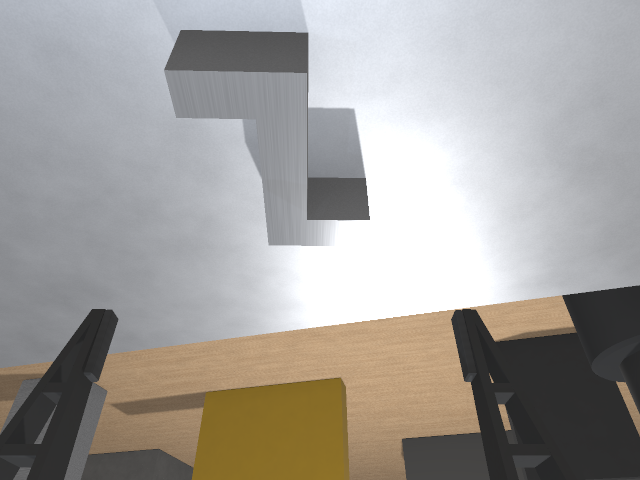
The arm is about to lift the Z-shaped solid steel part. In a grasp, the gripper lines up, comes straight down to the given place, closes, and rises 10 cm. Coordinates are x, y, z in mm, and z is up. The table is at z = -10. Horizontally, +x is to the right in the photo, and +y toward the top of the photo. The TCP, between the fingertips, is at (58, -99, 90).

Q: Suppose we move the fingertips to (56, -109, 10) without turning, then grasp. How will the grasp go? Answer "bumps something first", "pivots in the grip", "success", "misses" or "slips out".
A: success

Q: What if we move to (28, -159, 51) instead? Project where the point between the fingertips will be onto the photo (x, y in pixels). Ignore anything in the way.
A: (231, 306)

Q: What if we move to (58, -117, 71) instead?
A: (290, 292)
